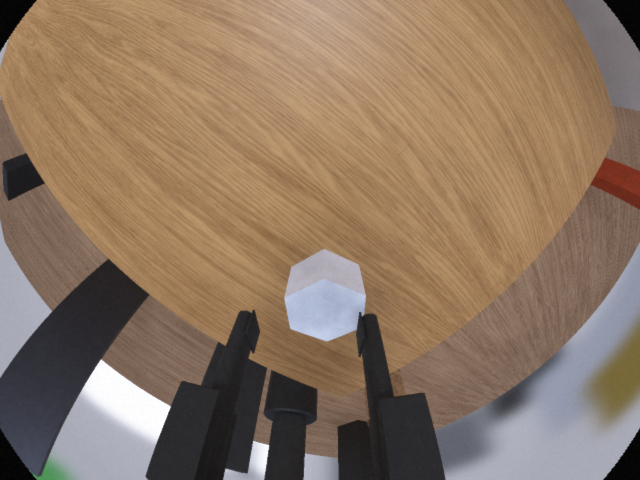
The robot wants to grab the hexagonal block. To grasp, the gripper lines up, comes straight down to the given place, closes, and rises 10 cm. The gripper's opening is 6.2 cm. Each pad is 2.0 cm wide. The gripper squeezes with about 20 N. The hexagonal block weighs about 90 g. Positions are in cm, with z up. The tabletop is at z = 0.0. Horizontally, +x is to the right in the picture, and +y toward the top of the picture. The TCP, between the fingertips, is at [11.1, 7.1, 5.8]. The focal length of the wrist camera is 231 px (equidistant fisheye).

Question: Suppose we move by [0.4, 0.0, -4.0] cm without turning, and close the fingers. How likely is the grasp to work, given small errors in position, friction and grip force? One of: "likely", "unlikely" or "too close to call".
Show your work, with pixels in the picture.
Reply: Open fingertips: [274, 283] and [357, 284]
Their height above the table: 1.8 cm
Way in: a finger hits the hexagonal block at [362, 294].
Answer: unlikely
